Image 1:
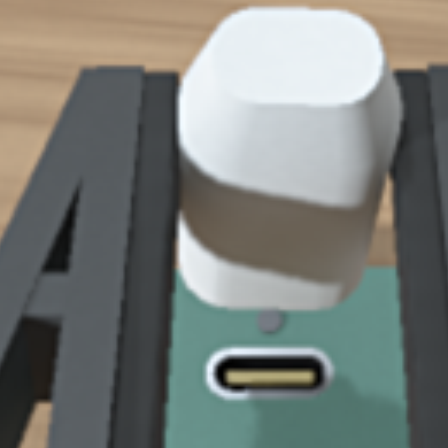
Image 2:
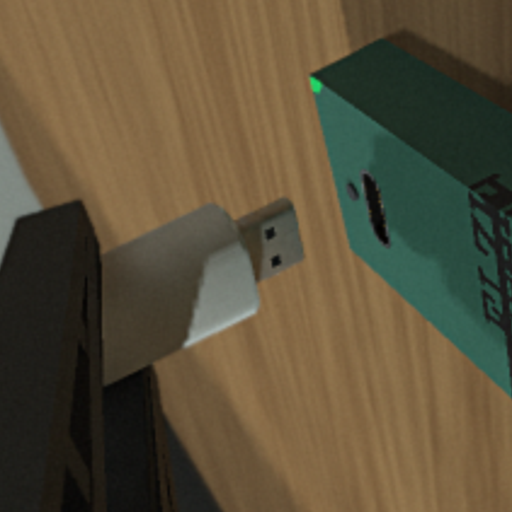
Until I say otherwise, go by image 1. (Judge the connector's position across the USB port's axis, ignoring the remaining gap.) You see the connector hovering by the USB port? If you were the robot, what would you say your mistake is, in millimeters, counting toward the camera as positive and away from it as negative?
-3 mm

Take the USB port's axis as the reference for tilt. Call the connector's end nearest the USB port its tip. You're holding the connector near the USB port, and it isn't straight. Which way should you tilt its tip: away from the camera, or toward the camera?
toward

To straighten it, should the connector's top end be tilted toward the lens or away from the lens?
Away from the lens, 2 degrees.

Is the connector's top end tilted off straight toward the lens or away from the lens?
Toward the lens, 2 degrees.

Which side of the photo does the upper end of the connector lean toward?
The right.

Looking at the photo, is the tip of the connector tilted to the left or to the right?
To the left.

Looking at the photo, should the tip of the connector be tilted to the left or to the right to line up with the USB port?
To the right.
